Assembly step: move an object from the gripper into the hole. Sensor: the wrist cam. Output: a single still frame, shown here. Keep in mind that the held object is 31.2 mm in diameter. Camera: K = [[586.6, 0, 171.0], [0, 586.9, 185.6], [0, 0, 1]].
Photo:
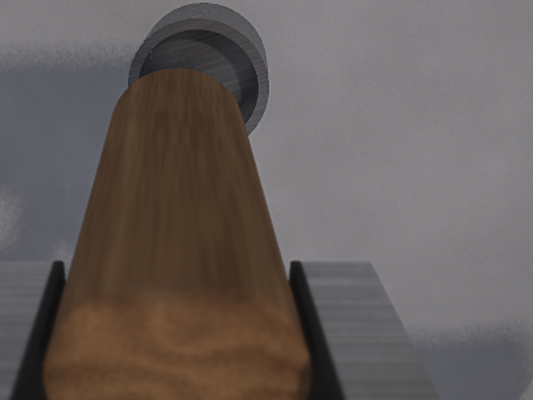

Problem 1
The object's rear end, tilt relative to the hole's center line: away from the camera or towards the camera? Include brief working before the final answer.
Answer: Tip at [176, 133]
50 mm back along its center line: [177, 256]
If it were straight, that would be at [141, 255]
The difference has a component of 7.0 px towards the camera
At about 5.23 px/mm, that's 7.0 / 5.23 = 1.3 mm
Its rear end leans asin(1.3 / 50) = 1° that way, so its tip points away from the camera
Answer: towards
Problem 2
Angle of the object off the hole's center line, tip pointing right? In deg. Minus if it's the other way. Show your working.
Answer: Tip at [176, 133]
50 mm back along its center line: [177, 256]
If it were straight, that would be at [141, 255]
The difference has a component of 34.4 px right
At about 6.36 px/mm, that's 34.4 / 6.36 = 5.4 mm
Its rear end leans asin(5.4 / 50) = 6° that way, so its tip points left
Answer: -6
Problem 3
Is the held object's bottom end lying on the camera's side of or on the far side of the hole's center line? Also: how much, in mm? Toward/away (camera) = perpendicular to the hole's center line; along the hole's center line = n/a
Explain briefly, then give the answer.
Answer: Tip at [176, 133], hole at [197, 90]
Gap along the axis ≈ 28.6 mm
Pushed straight in, it lands at [188, 93]
Its miss has a component of 5.9 px away from the camera
Scale that way ≈ 3.49 px/mm
Offset = 5.9 / 3.49 = 1.7 mm
Answer: 1.7 mm to the far side
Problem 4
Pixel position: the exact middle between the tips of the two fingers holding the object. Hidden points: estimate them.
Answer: [176, 295]
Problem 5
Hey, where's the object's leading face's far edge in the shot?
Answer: [161, 191]
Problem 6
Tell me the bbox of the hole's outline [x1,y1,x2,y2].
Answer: [138, 29, 257, 145]
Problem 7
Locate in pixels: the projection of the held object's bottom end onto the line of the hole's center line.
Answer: [187, 129]
